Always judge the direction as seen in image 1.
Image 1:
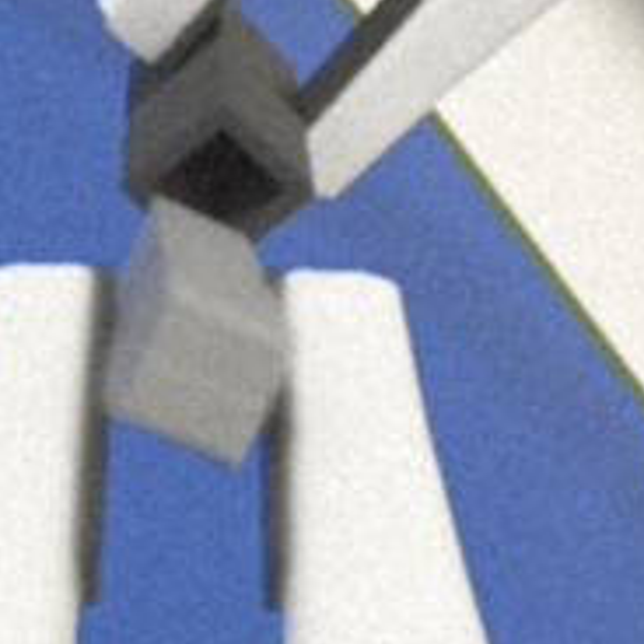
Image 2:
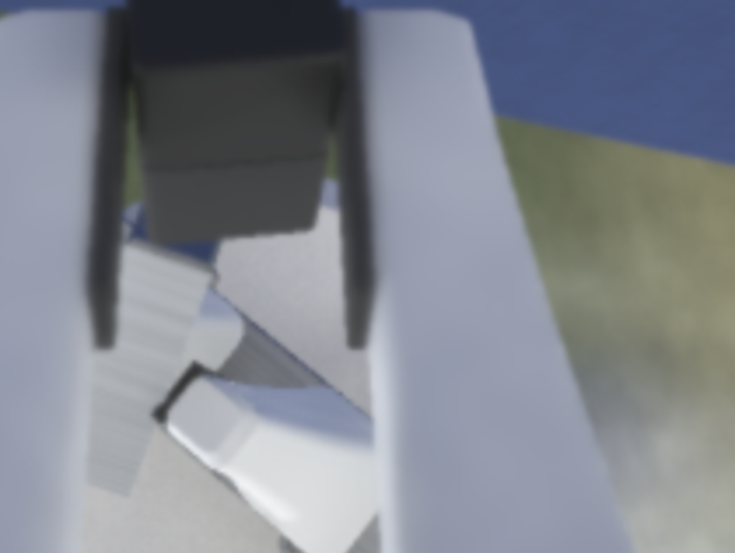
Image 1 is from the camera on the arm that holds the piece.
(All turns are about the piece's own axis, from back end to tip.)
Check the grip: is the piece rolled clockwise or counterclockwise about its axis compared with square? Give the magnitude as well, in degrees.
clockwise, 24 deg
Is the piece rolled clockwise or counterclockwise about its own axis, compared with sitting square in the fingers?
clockwise
